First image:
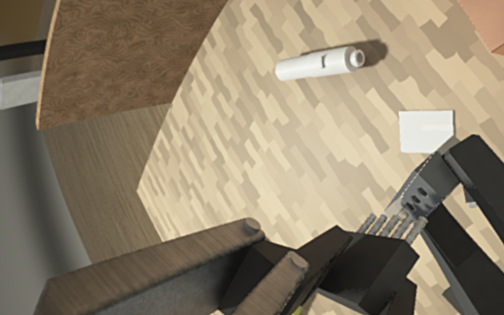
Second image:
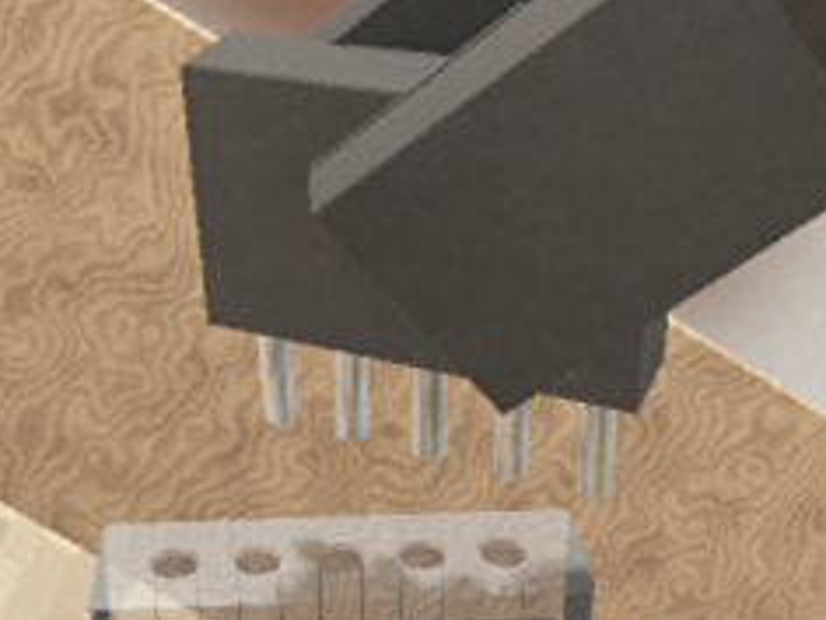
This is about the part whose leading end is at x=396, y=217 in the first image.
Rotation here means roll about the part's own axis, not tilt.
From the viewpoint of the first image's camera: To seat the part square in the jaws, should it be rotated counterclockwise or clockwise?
counterclockwise

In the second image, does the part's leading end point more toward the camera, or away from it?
away

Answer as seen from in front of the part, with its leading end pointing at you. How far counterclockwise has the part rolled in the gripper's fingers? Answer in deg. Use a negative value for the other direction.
+28
